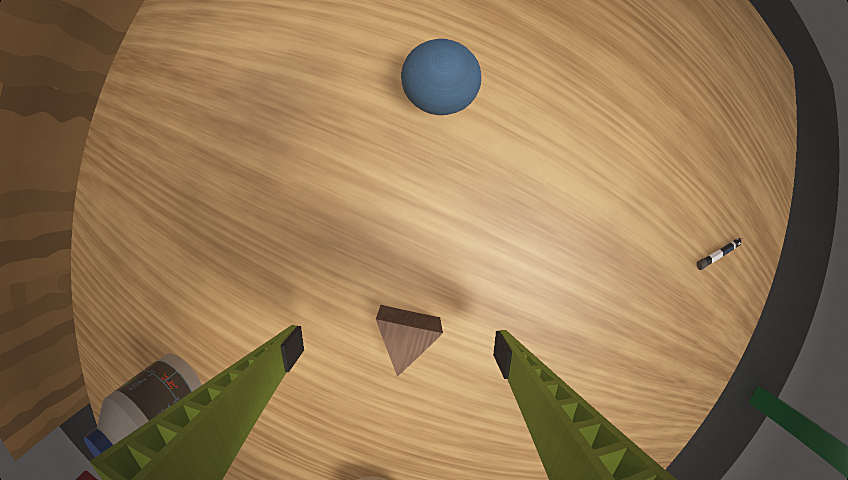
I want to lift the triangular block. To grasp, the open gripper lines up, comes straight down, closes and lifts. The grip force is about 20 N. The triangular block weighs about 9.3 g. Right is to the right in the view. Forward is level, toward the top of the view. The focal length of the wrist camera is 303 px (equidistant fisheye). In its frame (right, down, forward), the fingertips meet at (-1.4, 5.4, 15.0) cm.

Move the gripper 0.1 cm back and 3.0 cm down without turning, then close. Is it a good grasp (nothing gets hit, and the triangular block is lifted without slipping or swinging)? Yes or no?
Yes
